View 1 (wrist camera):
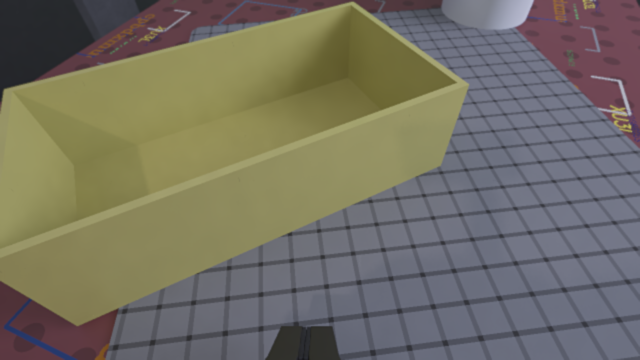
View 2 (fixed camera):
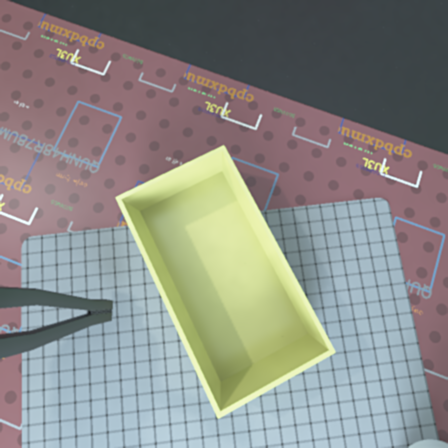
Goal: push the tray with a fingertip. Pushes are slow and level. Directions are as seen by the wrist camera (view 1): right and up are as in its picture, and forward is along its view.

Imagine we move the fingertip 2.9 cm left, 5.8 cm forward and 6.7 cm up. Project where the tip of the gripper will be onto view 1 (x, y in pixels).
(258, 171)

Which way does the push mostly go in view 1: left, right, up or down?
up

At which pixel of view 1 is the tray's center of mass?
(245, 141)

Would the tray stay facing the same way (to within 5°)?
Yes.
